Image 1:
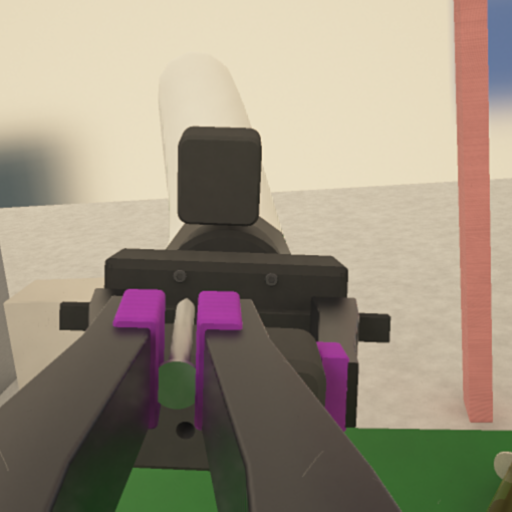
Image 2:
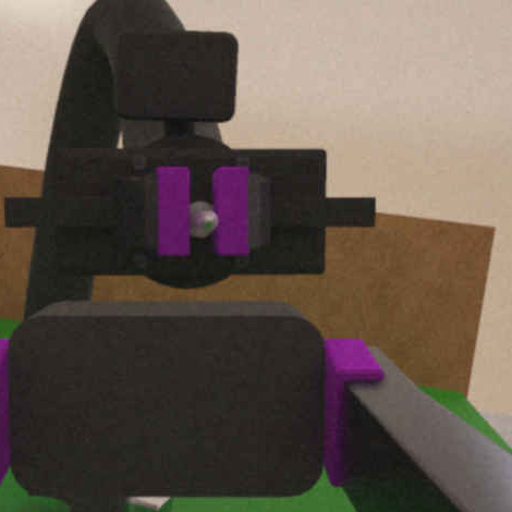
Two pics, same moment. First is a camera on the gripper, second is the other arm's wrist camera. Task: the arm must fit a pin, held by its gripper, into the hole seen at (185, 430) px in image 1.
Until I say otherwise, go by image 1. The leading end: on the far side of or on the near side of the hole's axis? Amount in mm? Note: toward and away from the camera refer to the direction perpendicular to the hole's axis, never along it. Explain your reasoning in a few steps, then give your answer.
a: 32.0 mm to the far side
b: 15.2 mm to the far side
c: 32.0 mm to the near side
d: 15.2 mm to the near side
Image 1: leading end at (186, 299), hole at (185, 430)
Image 2: leading end at (210, 221), hole at (208, 393)
Let g be the gap along the axis, d the offset away from image 1's camera, and s the offset to the right in image 1
s ≈ -5.0 mm
In image 1 it looks -27.4 mm out along the axis: 0.51 g + 0.86 d + 0.03 s = -27.4
In image 2 it looks 31.6 mm out along the axis: 0.25 g - 0.97 d - 0.08 s = 31.6
Solving: g = 0.6 mm, d = -32.0 mm
So: c

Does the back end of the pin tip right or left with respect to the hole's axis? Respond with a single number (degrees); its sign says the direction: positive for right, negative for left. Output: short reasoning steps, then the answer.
Leading end at (186, 299)
30 mm back along its center line: (180, 357)
If it were straight, that would be at (173, 356)
The difference has a component of 6.4 px right
At about 5.58 px/mm, that's 6.4 / 5.58 = 1.1 mm
Its back end leans asin(1.1 / 30) = 2° that way, so its leading end points left
So: +2
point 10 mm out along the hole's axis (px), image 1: (181, 454)
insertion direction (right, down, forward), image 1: [0.03, -0.21, 0.98]
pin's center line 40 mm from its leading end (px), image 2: (200, 219)
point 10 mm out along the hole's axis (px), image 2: (207, 381)
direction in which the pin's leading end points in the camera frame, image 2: [0.04, 0.09, -0.99]
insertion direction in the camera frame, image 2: [0.00, 0.10, -1.00]
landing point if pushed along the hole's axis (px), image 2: (210, 221)
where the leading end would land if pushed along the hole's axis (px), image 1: (187, 298)

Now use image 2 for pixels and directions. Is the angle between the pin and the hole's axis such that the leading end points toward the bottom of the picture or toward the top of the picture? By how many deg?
0 degrees
